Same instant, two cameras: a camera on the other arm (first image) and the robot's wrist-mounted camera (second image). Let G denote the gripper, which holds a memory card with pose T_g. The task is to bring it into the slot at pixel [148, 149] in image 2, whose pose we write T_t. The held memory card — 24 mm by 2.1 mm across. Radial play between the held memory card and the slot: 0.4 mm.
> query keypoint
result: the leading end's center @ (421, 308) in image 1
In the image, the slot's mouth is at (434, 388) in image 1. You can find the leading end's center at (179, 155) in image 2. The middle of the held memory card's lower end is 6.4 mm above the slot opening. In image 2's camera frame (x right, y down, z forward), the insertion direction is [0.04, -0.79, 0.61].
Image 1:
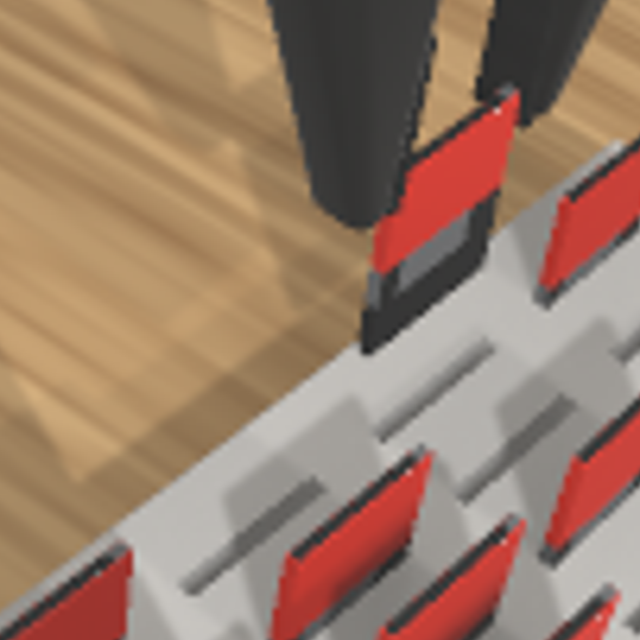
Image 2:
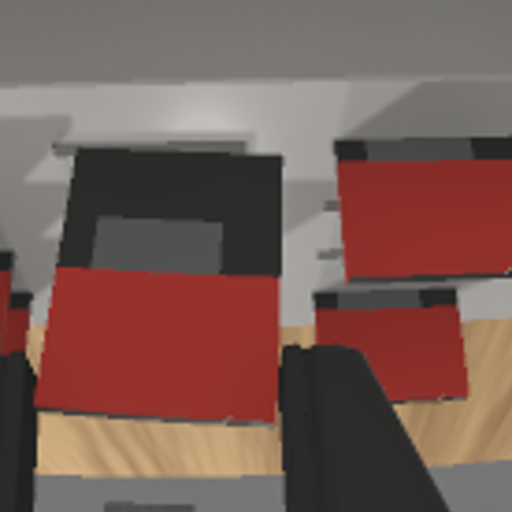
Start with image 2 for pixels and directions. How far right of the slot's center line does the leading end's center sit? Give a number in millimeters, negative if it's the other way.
3.8
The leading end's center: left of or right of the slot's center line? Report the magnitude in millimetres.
right, 3.8 mm
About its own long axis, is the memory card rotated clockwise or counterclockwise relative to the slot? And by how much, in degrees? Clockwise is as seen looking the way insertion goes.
clockwise, 1°
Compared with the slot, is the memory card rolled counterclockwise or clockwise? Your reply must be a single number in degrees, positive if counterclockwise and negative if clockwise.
-1
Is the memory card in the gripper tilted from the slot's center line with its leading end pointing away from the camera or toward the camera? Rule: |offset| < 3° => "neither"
neither
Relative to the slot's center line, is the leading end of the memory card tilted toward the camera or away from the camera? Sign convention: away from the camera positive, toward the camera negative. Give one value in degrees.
-1
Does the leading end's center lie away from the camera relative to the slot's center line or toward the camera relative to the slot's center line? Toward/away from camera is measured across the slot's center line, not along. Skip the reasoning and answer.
toward
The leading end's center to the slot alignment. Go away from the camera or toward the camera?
away
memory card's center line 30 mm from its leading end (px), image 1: (452, 143)
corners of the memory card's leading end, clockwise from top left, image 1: (356, 350), (471, 259), (483, 268), (368, 359)
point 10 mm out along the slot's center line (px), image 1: (447, 336)
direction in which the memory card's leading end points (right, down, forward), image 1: [0.05, 0.62, 0.78]
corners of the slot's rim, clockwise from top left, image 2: (51, 143), (246, 140), (246, 154), (55, 156)
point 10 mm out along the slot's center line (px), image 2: (144, 215)
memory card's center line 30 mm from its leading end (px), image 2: (155, 400)
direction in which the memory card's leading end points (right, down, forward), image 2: [0.09, -0.80, 0.60]
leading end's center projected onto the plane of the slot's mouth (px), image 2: (180, 112)
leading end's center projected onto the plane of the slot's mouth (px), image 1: (413, 341)
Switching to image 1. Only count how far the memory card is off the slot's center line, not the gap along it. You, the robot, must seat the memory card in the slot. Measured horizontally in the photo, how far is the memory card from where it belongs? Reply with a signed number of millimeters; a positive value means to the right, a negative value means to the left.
-4.2 mm
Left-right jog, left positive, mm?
-4.2 mm
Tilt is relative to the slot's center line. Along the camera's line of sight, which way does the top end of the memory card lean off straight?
Toward the camera
